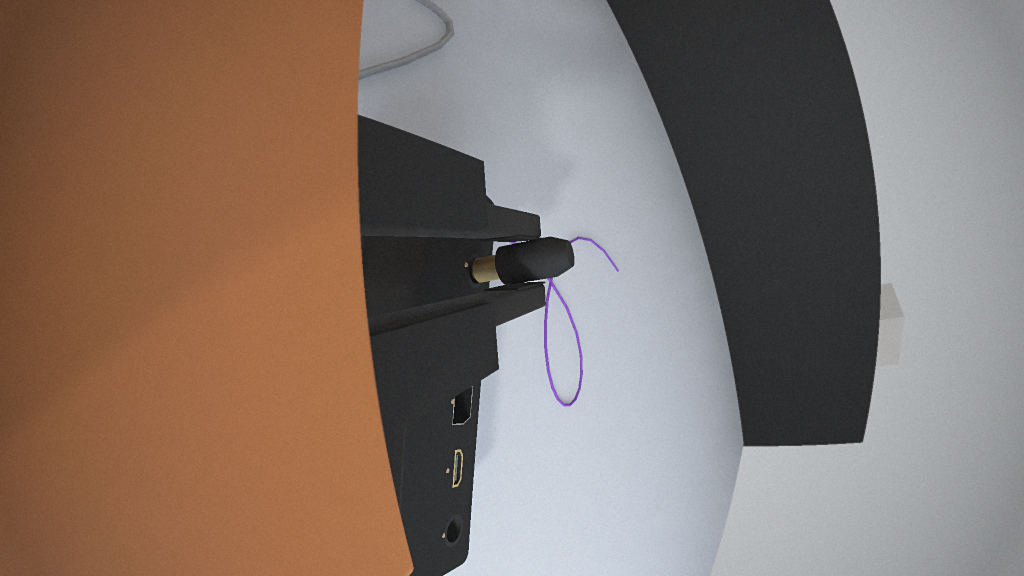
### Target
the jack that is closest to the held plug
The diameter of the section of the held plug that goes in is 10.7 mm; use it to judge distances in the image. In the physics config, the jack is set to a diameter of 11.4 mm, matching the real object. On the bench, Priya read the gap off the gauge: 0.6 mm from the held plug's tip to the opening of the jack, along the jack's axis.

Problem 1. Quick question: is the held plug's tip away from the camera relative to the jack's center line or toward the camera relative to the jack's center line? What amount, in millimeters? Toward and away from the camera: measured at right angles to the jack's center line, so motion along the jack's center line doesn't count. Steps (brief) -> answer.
Tip at (475, 271), jack at (475, 270)
Gap along the axis ≈ 0.6 mm
Pushed straight in, it lands at (474, 271)
Its miss has a component of 0.7 px toward the camera
Scale that way ≈ 1.09 px/mm
Offset = 0.7 / 1.09 = 0.6 mm
Answer: toward, 0.6 mm

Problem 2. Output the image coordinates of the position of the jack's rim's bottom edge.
(476, 283)

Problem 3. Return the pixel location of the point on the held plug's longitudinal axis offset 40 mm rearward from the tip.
(562, 255)

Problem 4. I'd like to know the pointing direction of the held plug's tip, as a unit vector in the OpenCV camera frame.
[-0.90, 0.14, 0.41]

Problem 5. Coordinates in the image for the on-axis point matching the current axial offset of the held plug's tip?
(476, 270)
